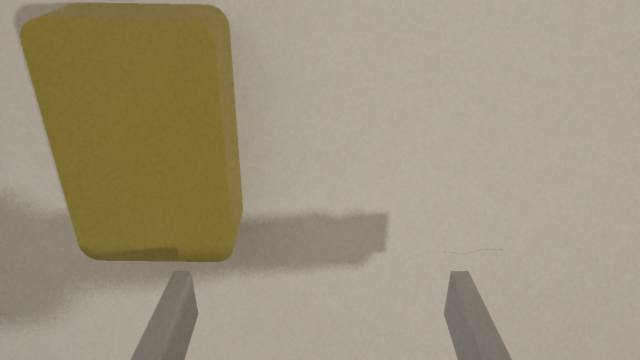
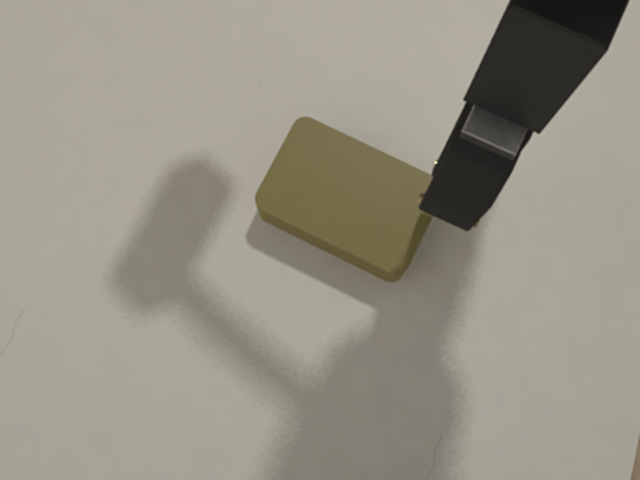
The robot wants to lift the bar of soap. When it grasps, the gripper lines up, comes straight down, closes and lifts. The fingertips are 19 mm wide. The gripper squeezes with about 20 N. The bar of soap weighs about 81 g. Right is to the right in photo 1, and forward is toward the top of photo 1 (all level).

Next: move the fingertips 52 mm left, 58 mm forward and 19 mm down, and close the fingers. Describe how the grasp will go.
It's held firmly, and lifts cleanly.

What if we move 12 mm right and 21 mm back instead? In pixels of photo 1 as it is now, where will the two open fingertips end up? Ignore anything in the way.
(238, 340) and (475, 339)

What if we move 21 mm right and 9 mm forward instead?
(257, 271) and (517, 270)

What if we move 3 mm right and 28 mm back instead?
(213, 353) and (445, 353)
